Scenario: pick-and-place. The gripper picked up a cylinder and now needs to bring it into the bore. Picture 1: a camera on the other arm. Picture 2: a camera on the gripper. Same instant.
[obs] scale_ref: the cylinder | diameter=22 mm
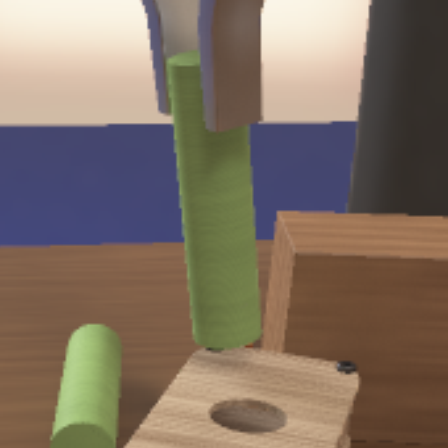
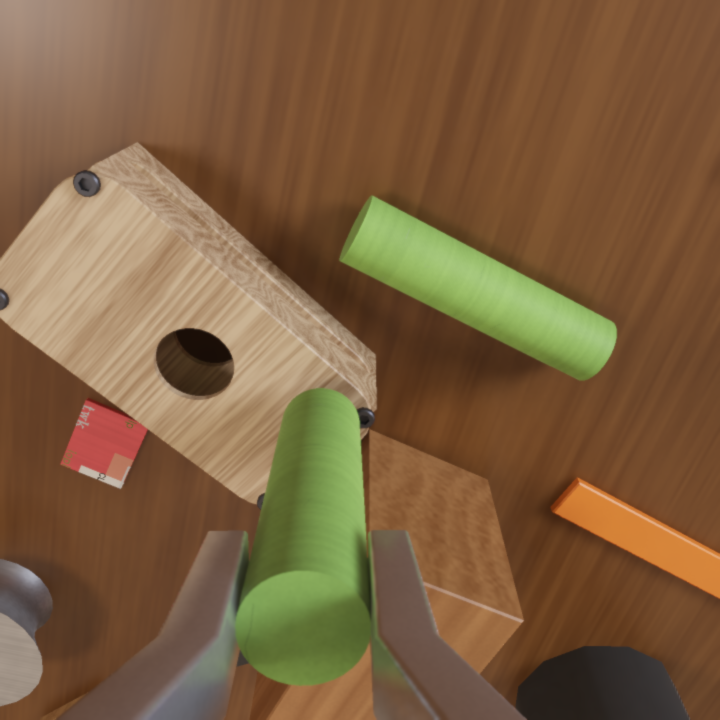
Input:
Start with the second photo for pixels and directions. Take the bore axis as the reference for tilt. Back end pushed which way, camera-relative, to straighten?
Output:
Away from the camera.

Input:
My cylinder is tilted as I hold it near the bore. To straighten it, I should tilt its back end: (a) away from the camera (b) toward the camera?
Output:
a

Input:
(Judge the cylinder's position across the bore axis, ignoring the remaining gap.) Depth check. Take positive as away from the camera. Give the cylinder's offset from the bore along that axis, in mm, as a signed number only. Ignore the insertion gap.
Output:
+1.5
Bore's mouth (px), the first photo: (248, 415)
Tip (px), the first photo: (227, 334)
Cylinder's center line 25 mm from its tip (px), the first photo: (221, 262)
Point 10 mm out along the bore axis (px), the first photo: (251, 385)
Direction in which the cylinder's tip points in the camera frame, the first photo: [0.15, 0.87, 0.47]
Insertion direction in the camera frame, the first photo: [-0.02, 0.89, 0.45]
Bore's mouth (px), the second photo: (194, 364)
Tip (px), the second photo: (320, 424)
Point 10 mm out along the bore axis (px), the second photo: (185, 381)
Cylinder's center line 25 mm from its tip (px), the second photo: (317, 461)
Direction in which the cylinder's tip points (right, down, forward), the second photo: [-0.03, -0.29, 0.96]
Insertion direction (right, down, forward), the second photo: [0.01, -0.45, 0.89]
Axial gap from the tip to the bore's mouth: 10.1 mm
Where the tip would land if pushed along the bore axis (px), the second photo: (322, 406)
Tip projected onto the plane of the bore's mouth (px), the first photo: (224, 362)
